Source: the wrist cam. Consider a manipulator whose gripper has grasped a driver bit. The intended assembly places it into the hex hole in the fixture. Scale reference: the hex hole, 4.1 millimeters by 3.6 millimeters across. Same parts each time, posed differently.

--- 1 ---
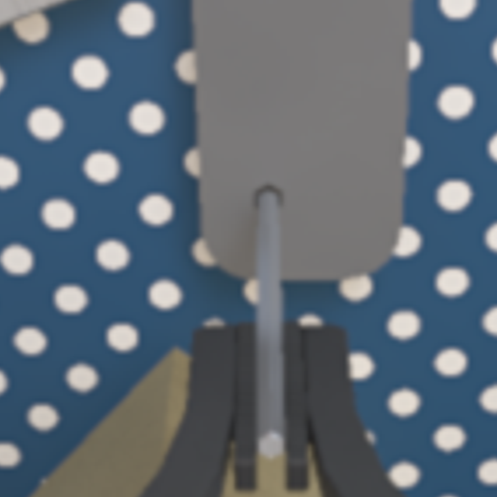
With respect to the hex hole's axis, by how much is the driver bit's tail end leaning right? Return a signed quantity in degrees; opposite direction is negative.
0.0

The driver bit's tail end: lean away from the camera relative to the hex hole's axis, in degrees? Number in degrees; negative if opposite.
0.0
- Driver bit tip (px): (268, 199)
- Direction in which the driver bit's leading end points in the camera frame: [0.02, -0.46, 0.89]

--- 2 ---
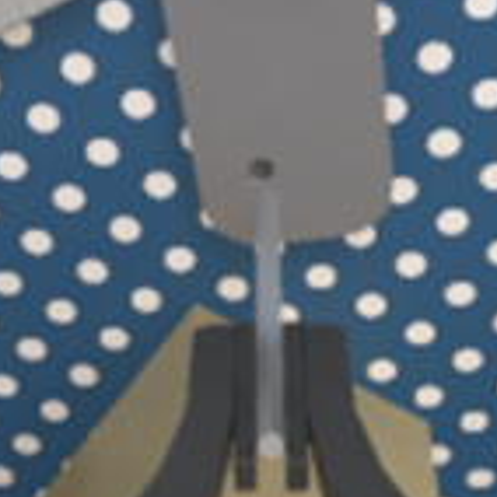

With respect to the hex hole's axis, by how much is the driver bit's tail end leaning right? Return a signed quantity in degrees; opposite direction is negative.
0.4

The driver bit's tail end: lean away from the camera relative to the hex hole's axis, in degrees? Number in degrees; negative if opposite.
-8.0
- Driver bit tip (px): (268, 199)
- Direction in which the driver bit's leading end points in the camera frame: [0.02, -0.46, 0.89]

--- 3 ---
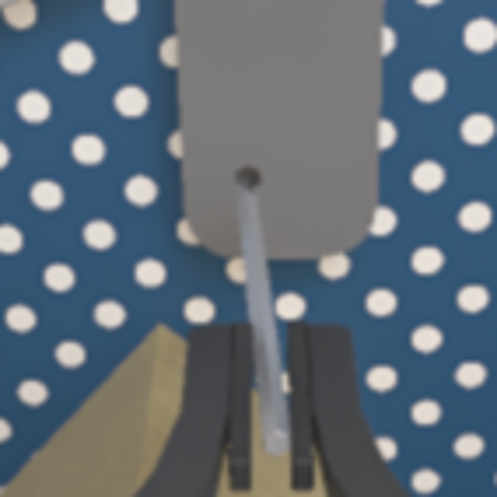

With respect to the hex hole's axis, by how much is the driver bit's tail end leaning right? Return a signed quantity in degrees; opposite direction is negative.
3.8

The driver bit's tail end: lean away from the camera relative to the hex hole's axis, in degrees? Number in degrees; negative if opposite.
-0.6
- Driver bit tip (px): (246, 201)
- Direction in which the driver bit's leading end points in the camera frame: [-0.04, -0.45, 0.89]

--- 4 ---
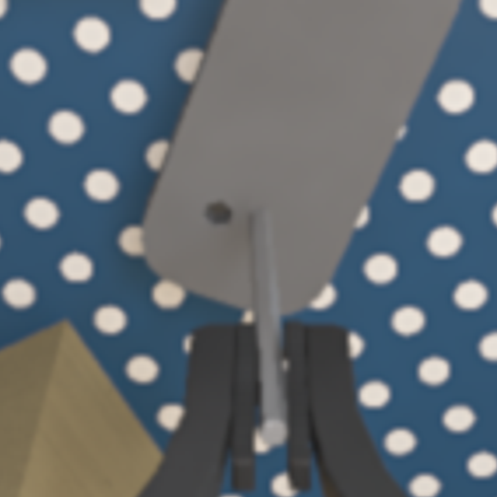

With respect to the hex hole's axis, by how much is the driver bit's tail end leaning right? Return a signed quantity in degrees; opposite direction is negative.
1.4

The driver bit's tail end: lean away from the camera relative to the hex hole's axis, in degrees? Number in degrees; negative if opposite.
-4.1
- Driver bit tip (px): (259, 216)
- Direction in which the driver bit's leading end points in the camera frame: [0.00, -0.40, 0.92]

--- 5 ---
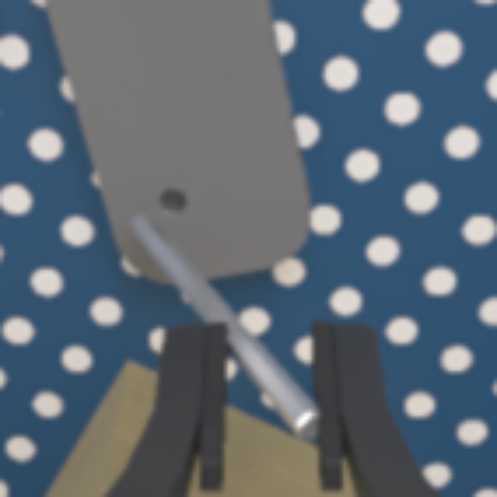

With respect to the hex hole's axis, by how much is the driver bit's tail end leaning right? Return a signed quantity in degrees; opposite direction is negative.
21.8

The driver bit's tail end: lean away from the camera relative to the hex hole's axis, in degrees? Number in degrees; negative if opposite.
-8.2
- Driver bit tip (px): (140, 223)
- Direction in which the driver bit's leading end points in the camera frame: [-0.37, -0.37, 0.85]

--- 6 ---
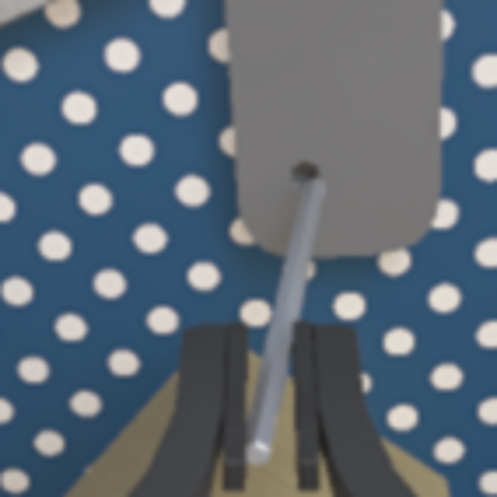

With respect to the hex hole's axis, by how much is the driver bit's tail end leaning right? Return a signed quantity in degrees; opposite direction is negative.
-8.6

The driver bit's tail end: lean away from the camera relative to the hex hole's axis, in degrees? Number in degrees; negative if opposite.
2.7
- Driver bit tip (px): (315, 186)
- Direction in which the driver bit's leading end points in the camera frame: [0.17, -0.51, 0.84]

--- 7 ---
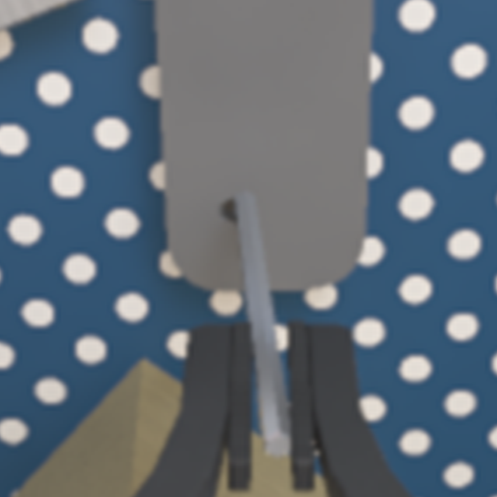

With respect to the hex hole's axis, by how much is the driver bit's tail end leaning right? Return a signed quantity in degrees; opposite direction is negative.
2.1

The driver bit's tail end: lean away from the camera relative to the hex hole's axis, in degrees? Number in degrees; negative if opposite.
0.0
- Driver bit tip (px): (244, 200)
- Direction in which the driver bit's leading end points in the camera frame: [-0.05, -0.46, 0.89]

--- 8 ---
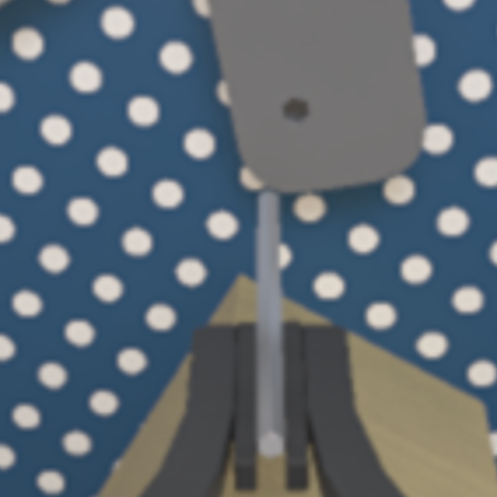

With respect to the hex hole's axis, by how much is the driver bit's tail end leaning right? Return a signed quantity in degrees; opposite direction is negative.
3.0

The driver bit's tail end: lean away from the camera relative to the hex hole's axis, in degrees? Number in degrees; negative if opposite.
2.0
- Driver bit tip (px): (268, 199)
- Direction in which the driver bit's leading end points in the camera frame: [0.02, -0.46, 0.89]
